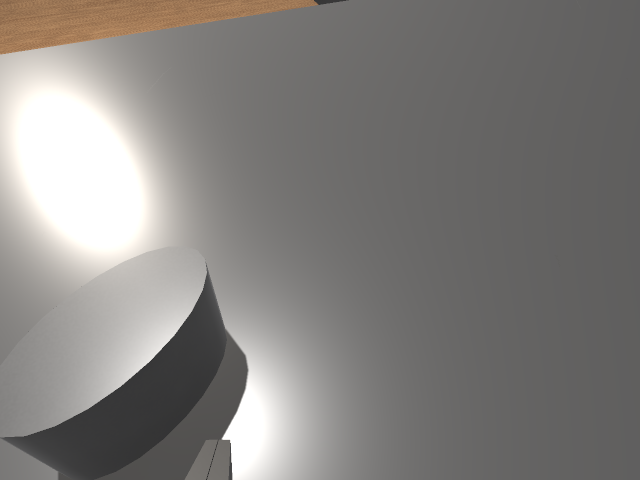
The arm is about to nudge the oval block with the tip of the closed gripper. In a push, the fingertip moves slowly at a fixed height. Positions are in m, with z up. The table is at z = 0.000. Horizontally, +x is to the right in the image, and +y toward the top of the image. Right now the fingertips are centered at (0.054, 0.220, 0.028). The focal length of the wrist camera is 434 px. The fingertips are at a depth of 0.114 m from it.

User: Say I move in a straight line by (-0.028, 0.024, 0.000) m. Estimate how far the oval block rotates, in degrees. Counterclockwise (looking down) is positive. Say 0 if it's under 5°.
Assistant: 0

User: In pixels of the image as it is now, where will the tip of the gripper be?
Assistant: (138, 366)

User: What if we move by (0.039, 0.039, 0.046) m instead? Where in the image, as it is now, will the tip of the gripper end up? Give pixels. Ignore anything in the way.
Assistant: (375, 227)

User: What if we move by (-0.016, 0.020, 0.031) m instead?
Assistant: (144, 327)

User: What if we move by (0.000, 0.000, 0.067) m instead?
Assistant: (150, 326)

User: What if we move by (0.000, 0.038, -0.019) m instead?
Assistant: (245, 354)

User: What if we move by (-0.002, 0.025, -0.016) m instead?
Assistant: (234, 386)
